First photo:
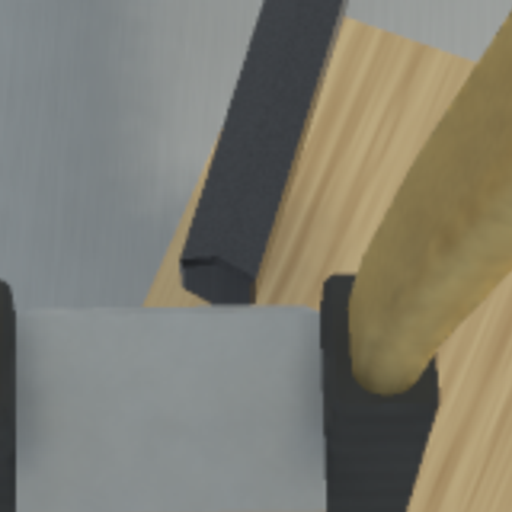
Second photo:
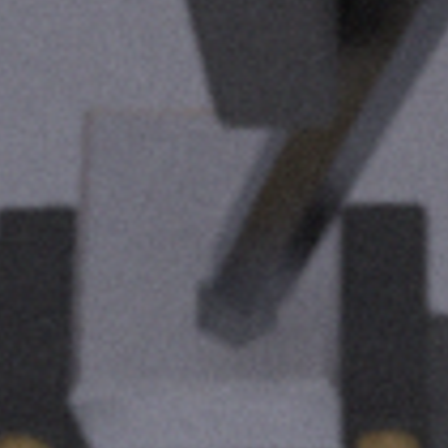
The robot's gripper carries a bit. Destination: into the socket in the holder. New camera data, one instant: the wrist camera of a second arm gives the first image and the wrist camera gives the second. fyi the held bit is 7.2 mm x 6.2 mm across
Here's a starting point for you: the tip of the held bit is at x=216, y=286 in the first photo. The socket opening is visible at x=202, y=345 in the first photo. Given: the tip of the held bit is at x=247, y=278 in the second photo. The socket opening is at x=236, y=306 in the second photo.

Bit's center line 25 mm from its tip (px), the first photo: x=300, y=22
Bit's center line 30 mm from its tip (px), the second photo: x=349, y=87
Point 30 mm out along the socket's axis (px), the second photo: x=200, y=140
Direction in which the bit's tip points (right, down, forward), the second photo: [-0.33, 0.39, 0.86]
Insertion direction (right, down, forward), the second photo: [-0.03, 0.36, 0.93]
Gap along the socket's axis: 5 mm
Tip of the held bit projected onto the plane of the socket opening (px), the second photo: x=251, y=302
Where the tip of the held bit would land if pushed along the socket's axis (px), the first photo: x=217, y=346
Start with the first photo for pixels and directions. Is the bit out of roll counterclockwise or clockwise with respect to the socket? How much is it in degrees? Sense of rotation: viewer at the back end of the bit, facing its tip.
Clockwise, 2 degrees
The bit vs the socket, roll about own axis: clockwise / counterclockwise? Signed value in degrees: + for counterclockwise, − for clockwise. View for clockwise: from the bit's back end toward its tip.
-2
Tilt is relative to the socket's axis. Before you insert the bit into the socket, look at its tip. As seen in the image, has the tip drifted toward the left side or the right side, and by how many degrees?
The left side, 17 degrees
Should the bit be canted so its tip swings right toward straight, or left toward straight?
Right
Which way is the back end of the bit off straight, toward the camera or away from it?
Away from the camera, by 4°.
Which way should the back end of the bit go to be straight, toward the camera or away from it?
Toward the camera, by 4°.
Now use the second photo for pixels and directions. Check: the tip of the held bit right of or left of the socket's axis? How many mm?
Right, 1 mm
